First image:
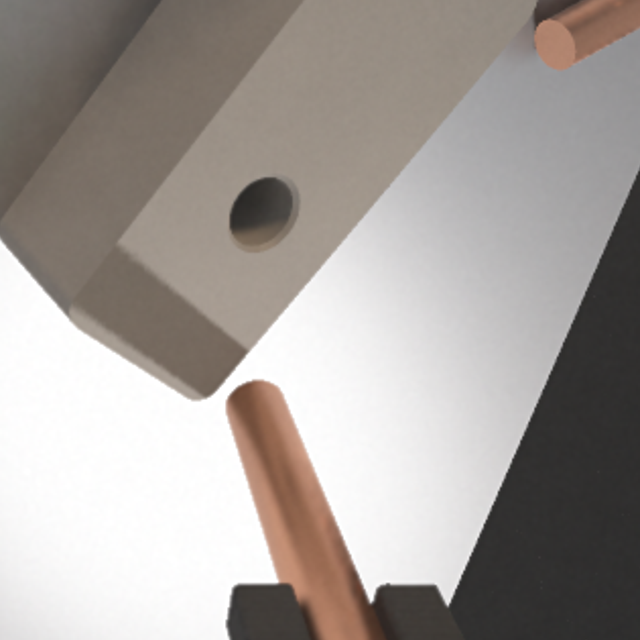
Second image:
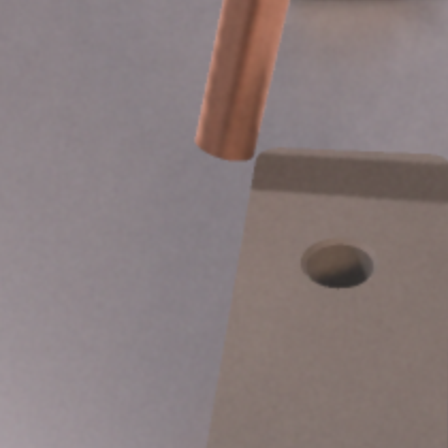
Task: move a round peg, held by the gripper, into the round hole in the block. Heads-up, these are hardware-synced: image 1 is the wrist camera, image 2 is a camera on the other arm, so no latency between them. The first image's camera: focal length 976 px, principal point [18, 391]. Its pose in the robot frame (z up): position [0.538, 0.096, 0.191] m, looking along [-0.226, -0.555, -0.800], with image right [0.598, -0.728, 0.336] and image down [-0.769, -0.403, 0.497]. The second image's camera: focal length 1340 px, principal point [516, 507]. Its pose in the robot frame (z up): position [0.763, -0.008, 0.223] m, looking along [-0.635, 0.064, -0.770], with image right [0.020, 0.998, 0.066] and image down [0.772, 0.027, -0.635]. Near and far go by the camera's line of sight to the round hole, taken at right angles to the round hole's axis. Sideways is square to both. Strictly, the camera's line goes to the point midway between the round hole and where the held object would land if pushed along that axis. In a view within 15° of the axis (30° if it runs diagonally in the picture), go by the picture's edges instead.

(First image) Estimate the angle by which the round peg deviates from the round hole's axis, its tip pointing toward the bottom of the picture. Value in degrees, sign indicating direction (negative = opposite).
-13

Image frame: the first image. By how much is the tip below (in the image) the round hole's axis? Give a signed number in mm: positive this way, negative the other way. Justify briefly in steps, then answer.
Tip at [254, 405], round hole at [264, 214]
Gap along the axis ≈ 4.9 mm
Pushed straight in, it lands at [242, 393]
Its miss has a component of 152.0 px toward the bottom of the picture
Scale that way ≈ 5.1 px/mm
Offset = 152.0 / 5.1 = 29.8 mm
So: 29.8

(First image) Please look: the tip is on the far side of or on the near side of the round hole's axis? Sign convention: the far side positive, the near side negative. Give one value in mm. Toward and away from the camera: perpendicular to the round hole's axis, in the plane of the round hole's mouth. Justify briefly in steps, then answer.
The first image: tip at [254, 405], round hole at [264, 214]
The second image: tip at [224, 147], round hole at [339, 262]
Let g be the gap along the axis, d the offset away from the first image's camera, and s the offset downward in the first image
s ≈ 29.8 mm
In the first image it looks 21.0 mm out along the axis: 0.64 g + 0.76 d - 0.09 s = 21.0
In the second image it looks -23.3 mm across the axis (right is positive): -0.99 d + 0.12 s = -23.3
Solving: g = 4.8 mm, d = 27.1 mm
So: 27.1

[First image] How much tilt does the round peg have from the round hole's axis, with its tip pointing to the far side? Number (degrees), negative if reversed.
15
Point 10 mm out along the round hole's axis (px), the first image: [293, 233]
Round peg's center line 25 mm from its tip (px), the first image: [281, 478]
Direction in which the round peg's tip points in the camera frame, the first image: [0.01, -0.53, 0.85]
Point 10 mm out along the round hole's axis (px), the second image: [337, 223]
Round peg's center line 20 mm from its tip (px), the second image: [243, 58]
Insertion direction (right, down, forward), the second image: [-0.07, 0.64, 0.77]
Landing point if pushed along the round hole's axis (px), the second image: [227, 165]

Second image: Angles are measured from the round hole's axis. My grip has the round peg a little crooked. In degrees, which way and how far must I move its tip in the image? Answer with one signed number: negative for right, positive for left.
-17°

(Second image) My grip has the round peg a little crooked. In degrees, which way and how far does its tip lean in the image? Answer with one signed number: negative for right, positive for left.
17°
